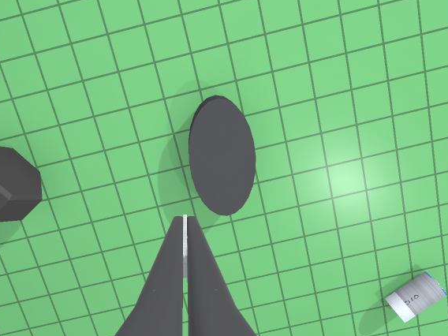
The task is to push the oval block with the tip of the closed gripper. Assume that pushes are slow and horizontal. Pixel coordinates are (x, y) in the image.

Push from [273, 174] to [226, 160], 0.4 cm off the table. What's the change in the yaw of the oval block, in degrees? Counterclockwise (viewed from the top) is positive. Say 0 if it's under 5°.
-7
